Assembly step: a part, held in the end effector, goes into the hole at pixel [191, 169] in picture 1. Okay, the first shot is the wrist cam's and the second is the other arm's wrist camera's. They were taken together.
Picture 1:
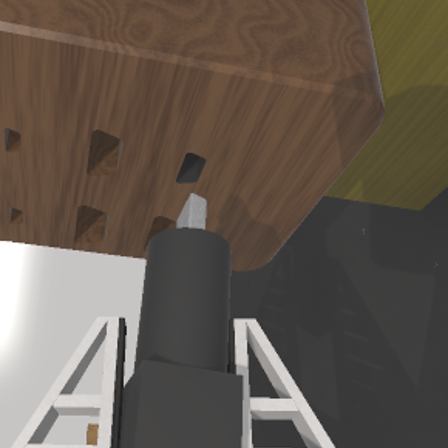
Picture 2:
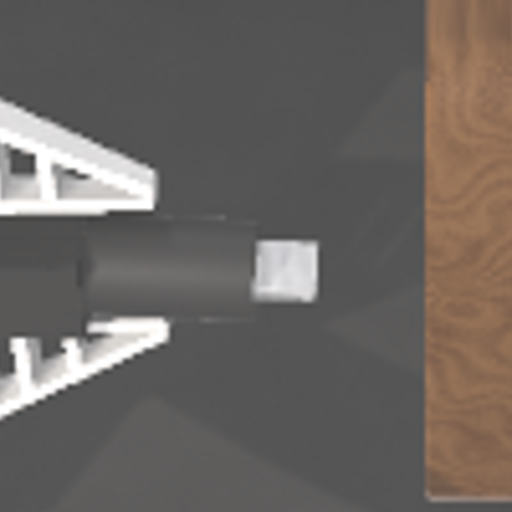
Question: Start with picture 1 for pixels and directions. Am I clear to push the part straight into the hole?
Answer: No. Swing the part's rear end 2.7 deg right, pivoting on its tip. Turn it 2.2 deg counterclockwise, as seen from its rear end. Shift the part 9.8 mm farther from the camera. Then slide it straight in.
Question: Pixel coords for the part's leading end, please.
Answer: (192, 208)
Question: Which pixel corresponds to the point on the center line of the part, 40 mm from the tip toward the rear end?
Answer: (176, 425)
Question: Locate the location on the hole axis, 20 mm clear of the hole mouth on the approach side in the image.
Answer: (189, 251)
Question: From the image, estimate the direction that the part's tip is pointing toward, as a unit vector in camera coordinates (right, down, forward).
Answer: [0.08, -0.88, 0.46]
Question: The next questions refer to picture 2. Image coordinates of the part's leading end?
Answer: (316, 274)
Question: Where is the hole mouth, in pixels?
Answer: (427, 239)
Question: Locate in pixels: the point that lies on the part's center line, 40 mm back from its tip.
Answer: (41, 261)
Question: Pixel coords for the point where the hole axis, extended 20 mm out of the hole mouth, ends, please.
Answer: (294, 237)
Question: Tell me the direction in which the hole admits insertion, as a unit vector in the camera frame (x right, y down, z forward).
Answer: [1.00, 0.01, 0.02]
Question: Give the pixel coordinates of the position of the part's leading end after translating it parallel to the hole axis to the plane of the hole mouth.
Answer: (426, 276)
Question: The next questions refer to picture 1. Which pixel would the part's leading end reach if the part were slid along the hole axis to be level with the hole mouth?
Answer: (193, 140)
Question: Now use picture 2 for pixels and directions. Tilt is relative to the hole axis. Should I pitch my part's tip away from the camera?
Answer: No.
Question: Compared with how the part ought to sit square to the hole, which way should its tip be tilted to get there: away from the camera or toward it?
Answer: Toward it
